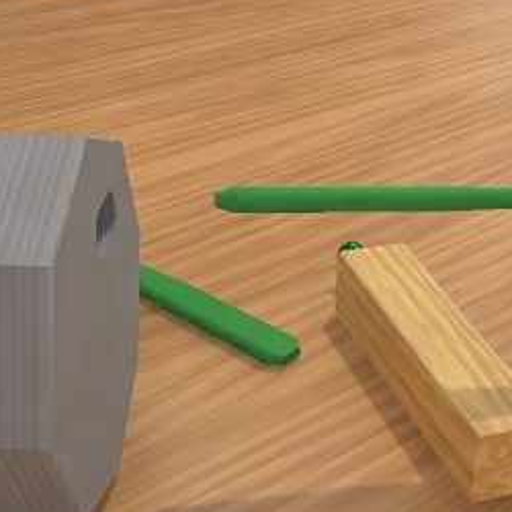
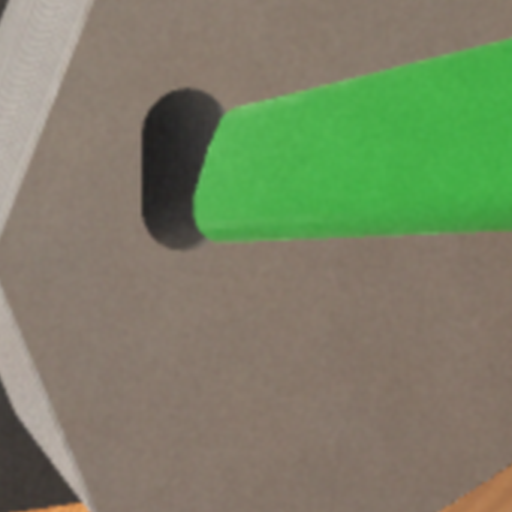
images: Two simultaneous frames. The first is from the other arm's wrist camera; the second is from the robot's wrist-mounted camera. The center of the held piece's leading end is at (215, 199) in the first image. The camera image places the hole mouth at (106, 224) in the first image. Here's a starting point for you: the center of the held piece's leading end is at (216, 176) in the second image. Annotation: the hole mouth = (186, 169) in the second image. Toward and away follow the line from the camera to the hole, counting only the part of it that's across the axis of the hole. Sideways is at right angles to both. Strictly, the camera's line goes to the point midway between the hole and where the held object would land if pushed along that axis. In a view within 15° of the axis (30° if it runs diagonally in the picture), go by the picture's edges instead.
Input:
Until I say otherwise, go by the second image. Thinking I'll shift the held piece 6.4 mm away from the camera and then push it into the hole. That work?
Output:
No. Tilt the held piece's back end 12 deg down in the image, pivoting on its leading end. Twist it 22 deg counterclockwise, as seen from its back end. Then make that move, and slide it straight in.
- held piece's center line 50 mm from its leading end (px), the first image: (426, 198)
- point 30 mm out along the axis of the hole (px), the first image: (237, 228)
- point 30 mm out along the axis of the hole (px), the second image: (286, 209)
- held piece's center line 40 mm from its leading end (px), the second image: (422, 145)
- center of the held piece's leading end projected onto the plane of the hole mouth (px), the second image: (142, 147)
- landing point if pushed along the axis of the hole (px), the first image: (106, 195)
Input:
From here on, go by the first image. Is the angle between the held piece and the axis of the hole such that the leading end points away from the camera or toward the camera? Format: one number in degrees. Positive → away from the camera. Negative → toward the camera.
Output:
-11
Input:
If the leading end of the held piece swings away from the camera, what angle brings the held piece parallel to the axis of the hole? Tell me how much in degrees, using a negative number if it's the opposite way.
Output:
11
